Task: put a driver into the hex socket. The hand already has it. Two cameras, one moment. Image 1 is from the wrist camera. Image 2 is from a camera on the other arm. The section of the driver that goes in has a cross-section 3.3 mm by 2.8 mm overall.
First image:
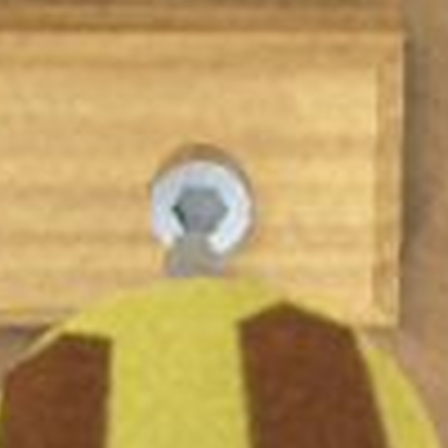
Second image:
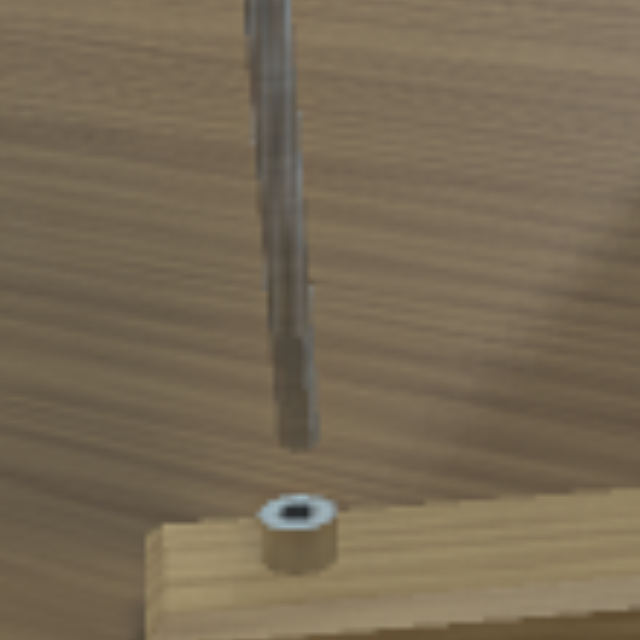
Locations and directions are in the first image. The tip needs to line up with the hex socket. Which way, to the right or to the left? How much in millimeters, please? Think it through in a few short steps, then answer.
Tip at (191, 255), hex socket at (200, 209)
Gap along the axis ≈ 5.3 mm
Pushed straight in, it lands at (191, 228)
Its miss has a component of 8.5 px to the left
Scale that way ≈ 16.47 px/mm
Offset = 8.5 / 16.47 = 0.5 mm
So: right, 0.5 mm
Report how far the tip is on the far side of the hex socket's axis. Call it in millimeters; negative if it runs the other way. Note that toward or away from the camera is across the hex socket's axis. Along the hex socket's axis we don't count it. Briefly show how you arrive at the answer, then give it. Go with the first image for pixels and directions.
The first image: tip at (191, 255), hex socket at (200, 209)
The second image: tip at (299, 444), hex socket at (297, 512)
Let g be the gap along the axis, d the offset away from the first image's camera, and s the offset to the right in the first image
s ≈ -0.5 mm
In the first image it looks 2.7 mm out along the axis: 0.29 g + 0.96 d = 2.7
In the second image it looks 5.3 mm out along the axis: 0.9 g + 0.44 d - 0.02 s = 5.3
Solving: g = 5.3 mm, d = 1.2 mm
So: 1.2
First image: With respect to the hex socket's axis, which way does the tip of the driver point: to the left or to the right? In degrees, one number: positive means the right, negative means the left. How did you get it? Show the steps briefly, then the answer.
Tip at (191, 255)
30 mm back along its center line: (199, 394)
If it were straight, that would be at (191, 441)
The difference has a component of 8.1 px to the right
At about 20.29 px/mm, that's 8.1 / 20.29 = 0.4 mm
Its rear end leans asin(0.4 / 30) = 1° that way, so its tip points to the left
So: -1
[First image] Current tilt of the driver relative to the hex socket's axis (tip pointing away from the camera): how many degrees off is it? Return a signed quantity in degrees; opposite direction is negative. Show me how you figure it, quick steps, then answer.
Tip at (191, 255)
30 mm back along its center line: (199, 394)
If it were straight, that would be at (191, 441)
The difference has a component of 45.7 px nearer to the camera
At about 18.94 px/mm, that's 45.7 / 18.94 = 2.4 mm
Its rear end leans asin(2.4 / 30) = 5° that way, so its tip points further from the camera
So: 5
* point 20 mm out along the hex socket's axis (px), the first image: (200, 317)
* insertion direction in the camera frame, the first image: [-0.01, -0.35, 0.94]
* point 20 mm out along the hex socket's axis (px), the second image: (282, 271)
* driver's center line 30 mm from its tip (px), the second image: (272, 72)
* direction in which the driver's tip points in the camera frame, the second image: [0.05, 0.84, 0.54]
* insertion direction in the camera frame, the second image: [0.05, 0.88, 0.47]
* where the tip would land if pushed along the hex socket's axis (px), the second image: (303, 505)
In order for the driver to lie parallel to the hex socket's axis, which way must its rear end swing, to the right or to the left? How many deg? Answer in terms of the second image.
right, 1°
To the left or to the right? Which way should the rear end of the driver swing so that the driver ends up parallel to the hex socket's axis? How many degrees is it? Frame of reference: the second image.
right, 1°
